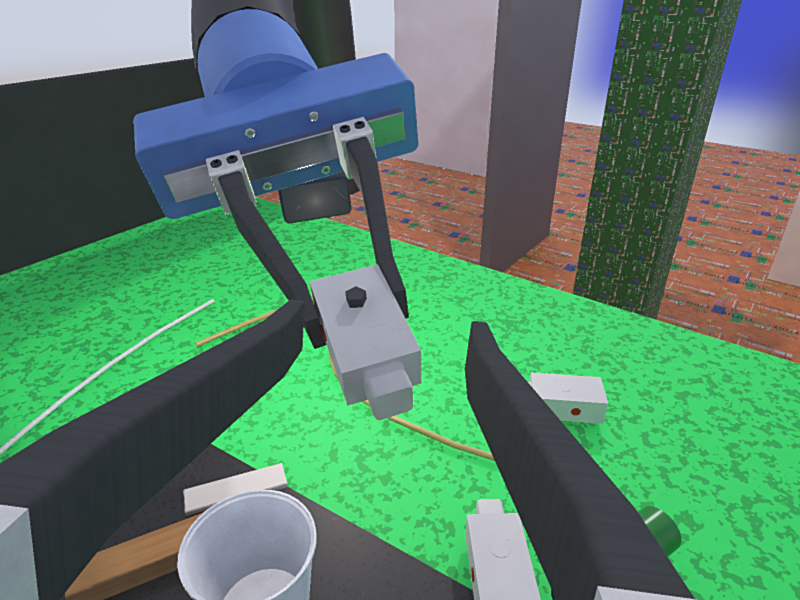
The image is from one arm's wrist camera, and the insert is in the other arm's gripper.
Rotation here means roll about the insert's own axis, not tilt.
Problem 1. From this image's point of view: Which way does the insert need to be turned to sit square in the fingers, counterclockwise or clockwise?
Counterclockwise
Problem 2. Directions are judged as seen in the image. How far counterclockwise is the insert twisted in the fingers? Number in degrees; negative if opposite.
-4
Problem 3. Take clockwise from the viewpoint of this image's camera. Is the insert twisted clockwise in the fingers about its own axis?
Yes
